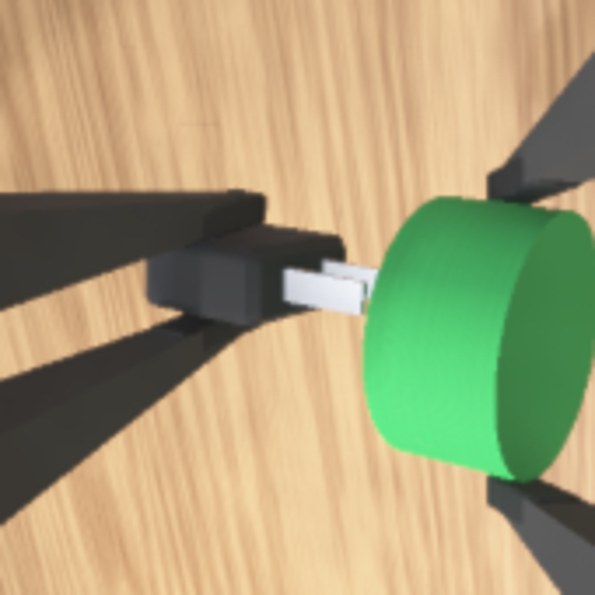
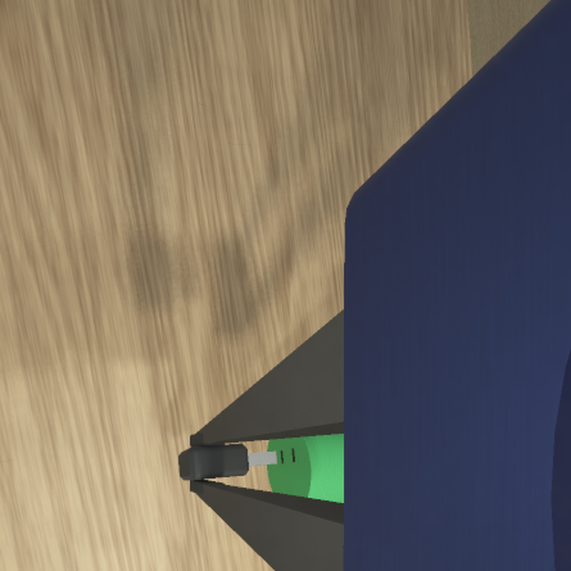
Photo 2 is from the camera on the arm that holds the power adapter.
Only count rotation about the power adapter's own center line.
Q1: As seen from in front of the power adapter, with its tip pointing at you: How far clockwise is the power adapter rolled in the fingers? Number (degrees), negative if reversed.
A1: +4
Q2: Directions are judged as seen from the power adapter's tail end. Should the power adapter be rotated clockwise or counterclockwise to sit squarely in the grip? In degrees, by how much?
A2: Clockwise, 4 degrees
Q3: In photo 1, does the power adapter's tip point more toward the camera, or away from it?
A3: Toward
